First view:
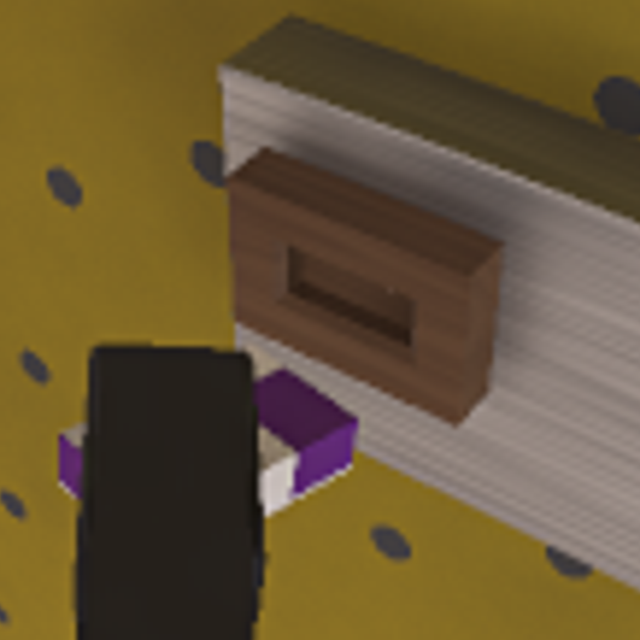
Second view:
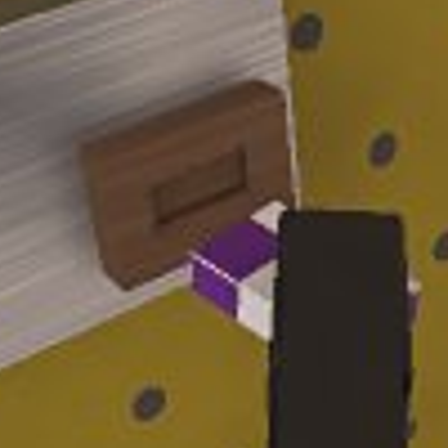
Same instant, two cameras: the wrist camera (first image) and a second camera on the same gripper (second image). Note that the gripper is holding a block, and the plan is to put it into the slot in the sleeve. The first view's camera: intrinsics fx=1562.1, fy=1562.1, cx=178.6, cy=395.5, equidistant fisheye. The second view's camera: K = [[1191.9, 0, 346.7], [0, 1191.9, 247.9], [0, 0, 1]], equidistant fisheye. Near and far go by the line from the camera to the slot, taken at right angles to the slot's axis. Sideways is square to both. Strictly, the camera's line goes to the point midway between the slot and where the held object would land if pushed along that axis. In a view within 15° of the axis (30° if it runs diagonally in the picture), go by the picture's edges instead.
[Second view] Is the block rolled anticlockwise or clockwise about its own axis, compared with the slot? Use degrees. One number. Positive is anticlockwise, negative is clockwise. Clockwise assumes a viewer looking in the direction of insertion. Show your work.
Across its tip, its midline runs from (190, 270) to (274, 219)
Matched to the slot, that would run from (190, 271) to (274, 218)
So it's rolled about 1° clockwise
Answer: -1

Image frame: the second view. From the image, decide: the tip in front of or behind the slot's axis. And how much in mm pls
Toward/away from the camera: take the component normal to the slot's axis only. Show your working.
The second view: tip at (233, 244), slot at (205, 190)
The first view: tip at (301, 403), slot at (343, 302)
Let g be the gap along the axis, d the offset away from the second view's camera, and s the offset downward in the second view
s ≈ 4.4 mm
In the second view it looks 8.1 mm out along the axis: 0.64 g + 0.77 d - 0.01 s = 8.1
In the first view it looks 11.7 mm out along the axis: 0.77 g - 0.19 d - 0.61 s = 11.7
Solving: g = 17.7 mm, d = -4.1 mm
Answer: In front, 4.1 mm

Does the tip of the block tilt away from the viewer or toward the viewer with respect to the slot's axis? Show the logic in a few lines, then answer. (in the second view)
If it were straight, the block would be seen about 42° from end-on
It's seen about 56° from end-on
Its tail end leans 56 - 42 = 14° away from the viewer, so its tip points toward the viewer
Answer: Toward
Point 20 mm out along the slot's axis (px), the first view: (247, 394)
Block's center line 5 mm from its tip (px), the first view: (269, 419)
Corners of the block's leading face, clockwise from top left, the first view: (251, 341), (360, 417), (351, 467), (245, 389)
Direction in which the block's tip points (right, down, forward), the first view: [0.75, -0.37, 0.54]
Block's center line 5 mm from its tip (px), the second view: (257, 259)
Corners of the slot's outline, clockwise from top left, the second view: (153, 189), (249, 150), (254, 192), (160, 232)
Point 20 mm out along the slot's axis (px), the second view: (275, 237)
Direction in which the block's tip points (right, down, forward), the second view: [-0.75, -0.44, 0.49]
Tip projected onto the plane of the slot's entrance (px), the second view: (174, 202)
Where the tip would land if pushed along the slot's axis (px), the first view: (383, 321)
